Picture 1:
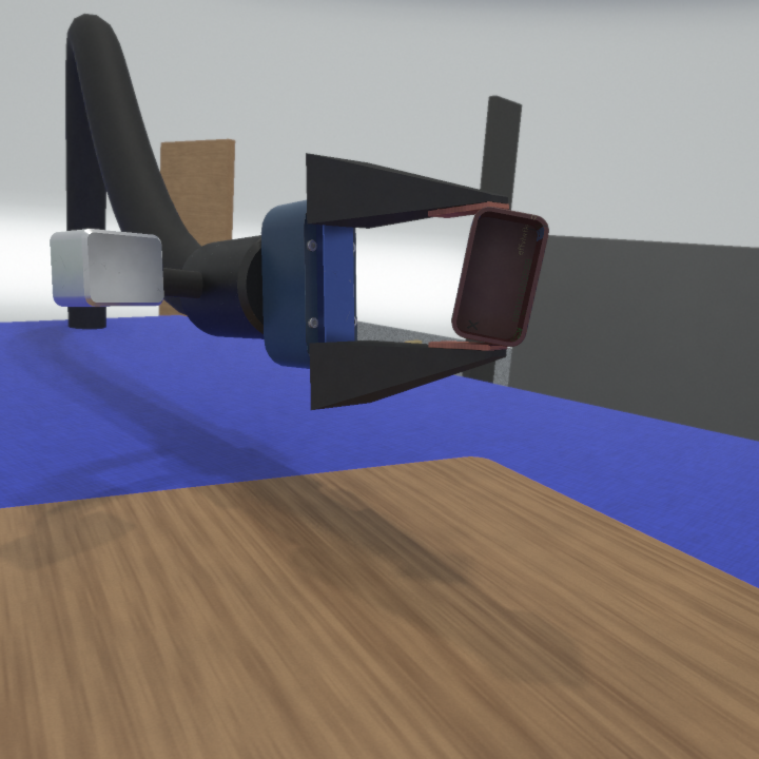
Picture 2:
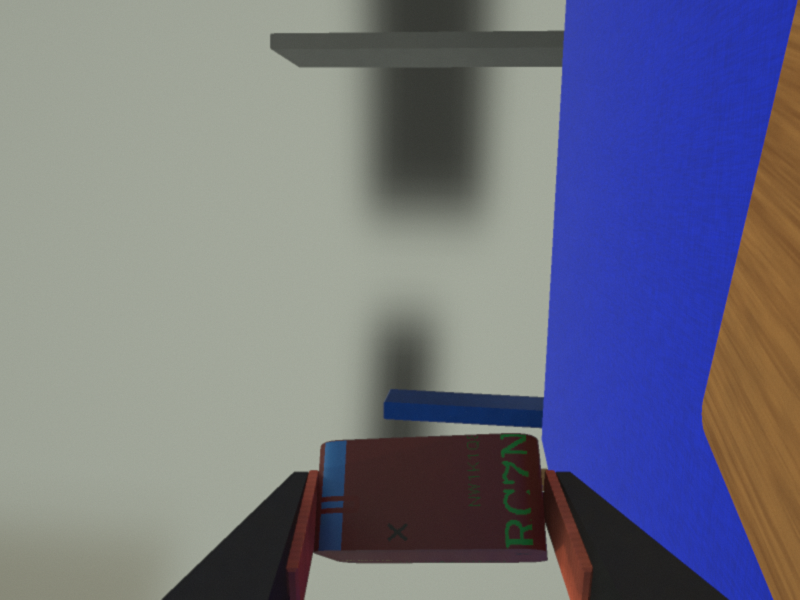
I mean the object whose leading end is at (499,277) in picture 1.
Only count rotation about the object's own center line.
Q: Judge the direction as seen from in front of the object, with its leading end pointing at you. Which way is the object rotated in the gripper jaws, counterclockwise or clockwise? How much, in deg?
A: 12° clockwise
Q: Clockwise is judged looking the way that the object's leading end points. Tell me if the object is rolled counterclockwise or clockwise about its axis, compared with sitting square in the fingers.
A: counterclockwise
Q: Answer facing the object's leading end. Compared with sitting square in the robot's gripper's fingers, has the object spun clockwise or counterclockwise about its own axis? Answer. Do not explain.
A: clockwise
